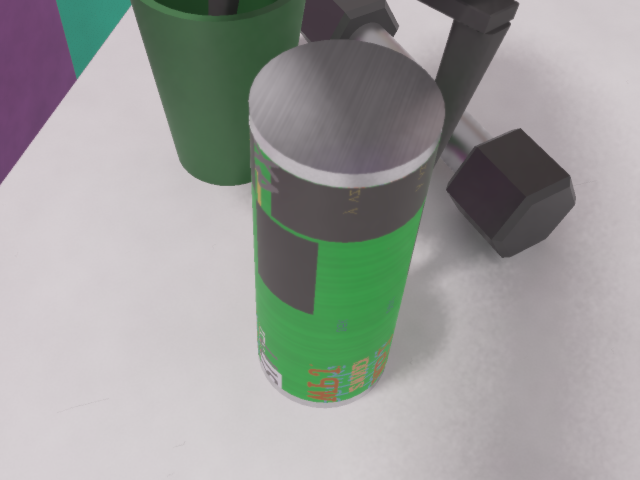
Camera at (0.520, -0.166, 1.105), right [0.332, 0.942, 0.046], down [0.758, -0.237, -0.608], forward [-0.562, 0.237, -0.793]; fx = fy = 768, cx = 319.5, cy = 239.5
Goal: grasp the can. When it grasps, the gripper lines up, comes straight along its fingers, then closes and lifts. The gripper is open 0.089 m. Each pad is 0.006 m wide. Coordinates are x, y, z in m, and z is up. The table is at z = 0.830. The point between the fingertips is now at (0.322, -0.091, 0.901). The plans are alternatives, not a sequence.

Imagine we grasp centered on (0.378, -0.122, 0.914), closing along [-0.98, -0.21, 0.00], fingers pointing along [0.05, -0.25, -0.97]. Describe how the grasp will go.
It's held firmly, and lifts cleanly.

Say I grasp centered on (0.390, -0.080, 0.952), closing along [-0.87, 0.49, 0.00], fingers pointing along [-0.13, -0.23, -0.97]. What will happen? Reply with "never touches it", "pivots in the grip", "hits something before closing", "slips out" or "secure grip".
slips out
